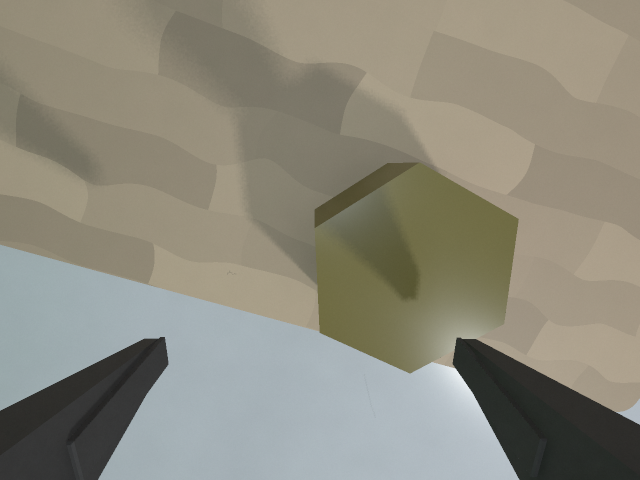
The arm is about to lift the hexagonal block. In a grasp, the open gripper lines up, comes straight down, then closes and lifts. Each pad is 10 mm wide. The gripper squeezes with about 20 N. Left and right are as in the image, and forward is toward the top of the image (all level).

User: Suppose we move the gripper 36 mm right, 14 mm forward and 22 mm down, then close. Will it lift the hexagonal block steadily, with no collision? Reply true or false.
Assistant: true

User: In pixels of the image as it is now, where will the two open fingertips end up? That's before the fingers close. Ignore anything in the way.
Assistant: (289, 278) and (524, 280)

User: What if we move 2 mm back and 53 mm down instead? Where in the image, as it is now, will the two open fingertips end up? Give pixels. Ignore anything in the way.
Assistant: (222, 285) and (402, 286)

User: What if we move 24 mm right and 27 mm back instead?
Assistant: (250, 420) and (513, 419)
